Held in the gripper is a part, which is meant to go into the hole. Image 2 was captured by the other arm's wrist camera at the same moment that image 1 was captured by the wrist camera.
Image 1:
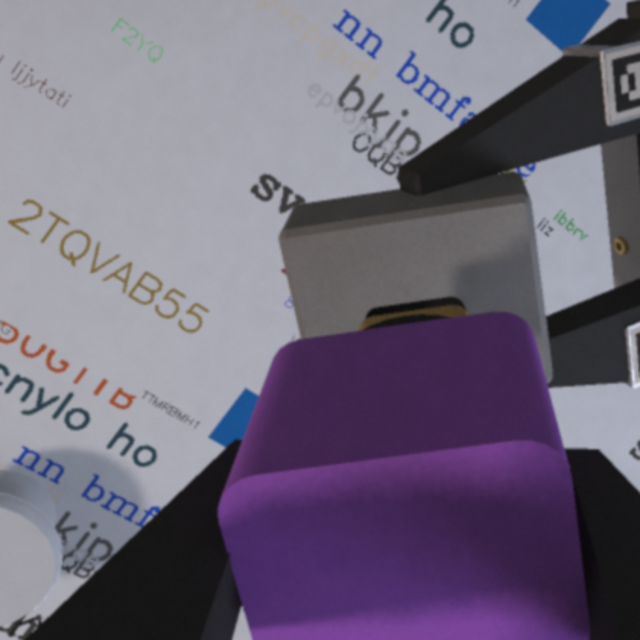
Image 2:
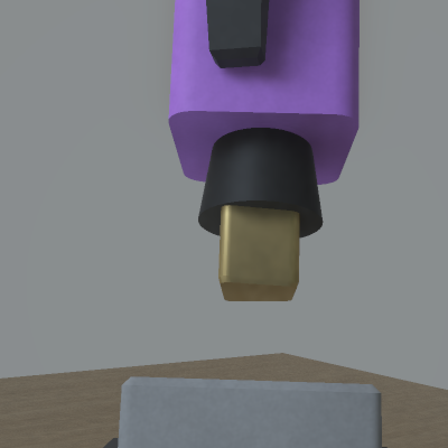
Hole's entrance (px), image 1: (418, 336)
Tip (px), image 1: (418, 346)
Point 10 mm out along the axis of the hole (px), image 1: (418, 357)
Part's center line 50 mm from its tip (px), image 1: (413, 512)
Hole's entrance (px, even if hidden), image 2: (224, 383)
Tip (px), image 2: (258, 293)
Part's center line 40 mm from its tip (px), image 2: (263, 109)
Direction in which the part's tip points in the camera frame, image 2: [-0.03, 0.98, -0.17]
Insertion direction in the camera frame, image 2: [-0.03, 0.98, -0.17]
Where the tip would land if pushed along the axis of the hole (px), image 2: (255, 384)
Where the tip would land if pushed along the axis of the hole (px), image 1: (419, 307)
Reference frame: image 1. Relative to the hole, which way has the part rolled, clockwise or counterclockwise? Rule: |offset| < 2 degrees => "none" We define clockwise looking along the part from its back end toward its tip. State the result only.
none
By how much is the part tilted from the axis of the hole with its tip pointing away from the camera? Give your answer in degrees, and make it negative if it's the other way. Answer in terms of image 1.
0
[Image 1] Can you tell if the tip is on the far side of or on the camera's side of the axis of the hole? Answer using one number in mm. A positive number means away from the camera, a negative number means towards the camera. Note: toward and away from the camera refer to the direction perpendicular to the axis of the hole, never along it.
-6.4
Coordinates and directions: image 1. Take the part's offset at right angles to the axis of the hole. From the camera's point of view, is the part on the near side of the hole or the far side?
The near side.
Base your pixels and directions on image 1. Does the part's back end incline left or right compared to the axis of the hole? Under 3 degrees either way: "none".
none
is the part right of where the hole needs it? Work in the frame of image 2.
yes
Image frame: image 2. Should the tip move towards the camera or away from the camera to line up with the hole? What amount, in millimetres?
Away, 1.2 mm
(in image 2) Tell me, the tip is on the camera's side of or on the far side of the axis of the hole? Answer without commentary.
Camera's side
